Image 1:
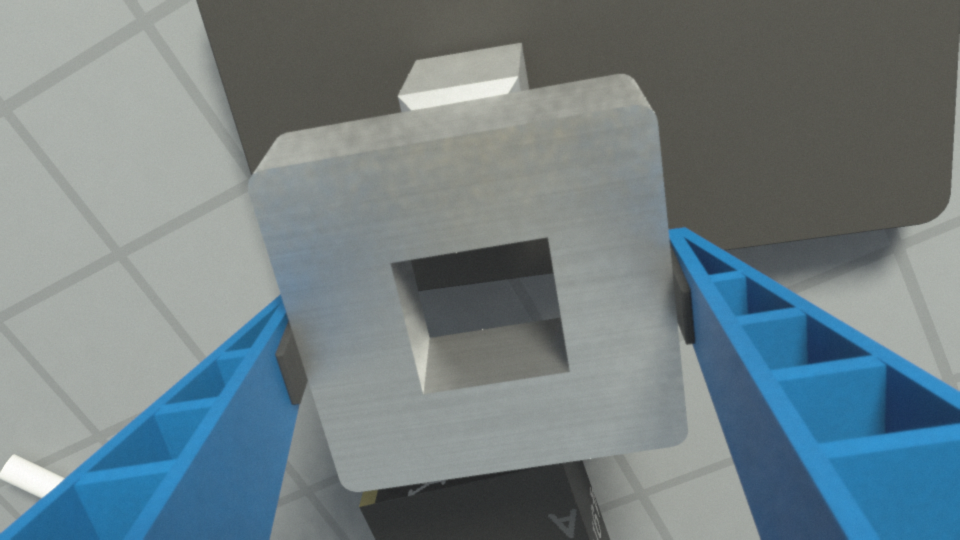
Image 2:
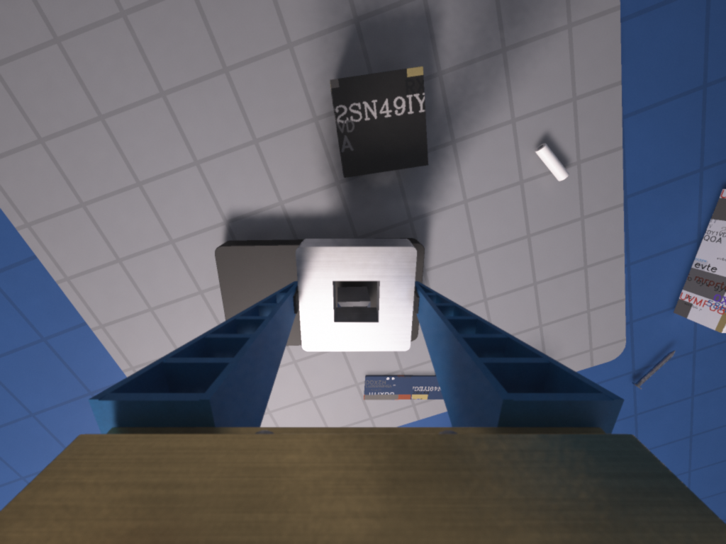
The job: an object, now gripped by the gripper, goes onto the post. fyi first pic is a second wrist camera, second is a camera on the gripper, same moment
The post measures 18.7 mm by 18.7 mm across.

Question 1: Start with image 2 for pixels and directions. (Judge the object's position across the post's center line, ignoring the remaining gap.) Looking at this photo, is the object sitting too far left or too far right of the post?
It's sitting too far right.

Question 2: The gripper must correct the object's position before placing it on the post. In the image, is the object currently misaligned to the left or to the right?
To the right

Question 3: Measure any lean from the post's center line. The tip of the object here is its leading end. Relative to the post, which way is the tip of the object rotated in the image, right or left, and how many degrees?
Right, 4 degrees

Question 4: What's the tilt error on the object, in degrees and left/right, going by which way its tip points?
4° right

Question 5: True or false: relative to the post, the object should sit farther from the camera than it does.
True

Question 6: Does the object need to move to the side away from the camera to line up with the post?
Yes
